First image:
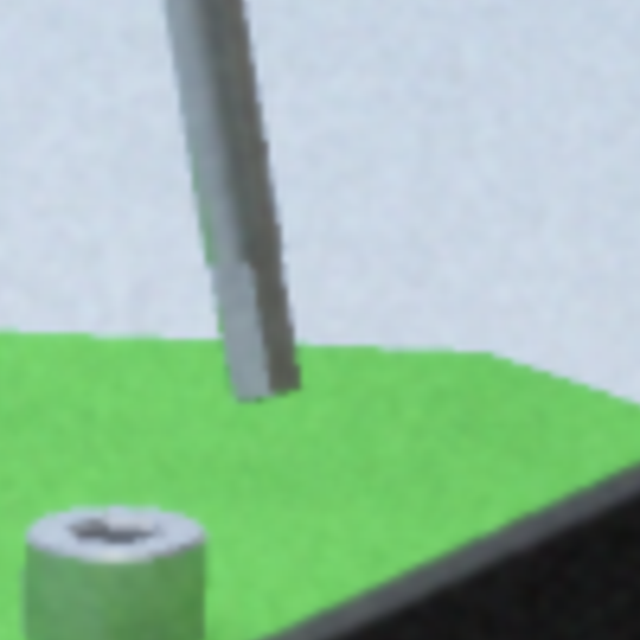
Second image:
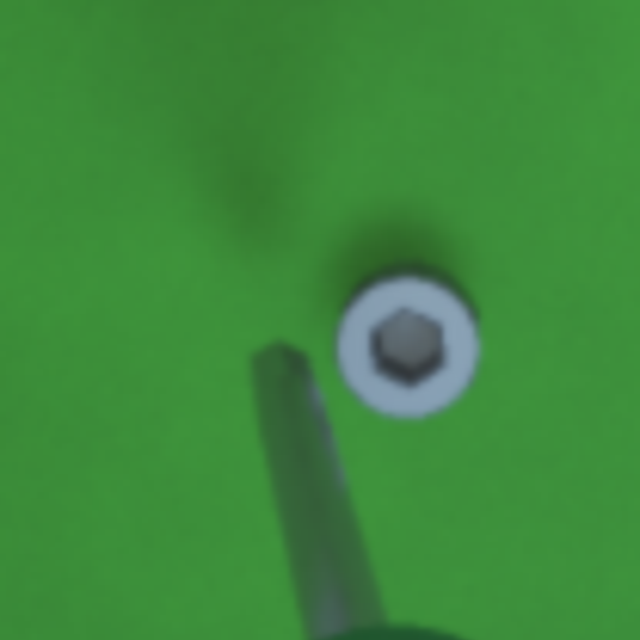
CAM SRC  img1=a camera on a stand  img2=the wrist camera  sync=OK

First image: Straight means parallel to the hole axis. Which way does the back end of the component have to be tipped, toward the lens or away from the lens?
Toward the lens

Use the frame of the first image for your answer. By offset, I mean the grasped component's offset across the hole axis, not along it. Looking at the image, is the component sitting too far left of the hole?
No

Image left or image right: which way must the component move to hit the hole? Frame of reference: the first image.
Image left

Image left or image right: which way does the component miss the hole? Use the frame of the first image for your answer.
Image right

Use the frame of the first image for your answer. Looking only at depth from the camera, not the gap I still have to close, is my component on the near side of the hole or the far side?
It's on the far side.

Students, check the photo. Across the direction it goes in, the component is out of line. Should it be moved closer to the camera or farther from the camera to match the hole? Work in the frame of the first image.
Closer

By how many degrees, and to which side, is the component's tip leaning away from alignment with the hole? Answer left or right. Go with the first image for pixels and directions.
10 degrees, right

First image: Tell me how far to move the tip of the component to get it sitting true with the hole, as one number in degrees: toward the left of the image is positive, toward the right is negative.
10°
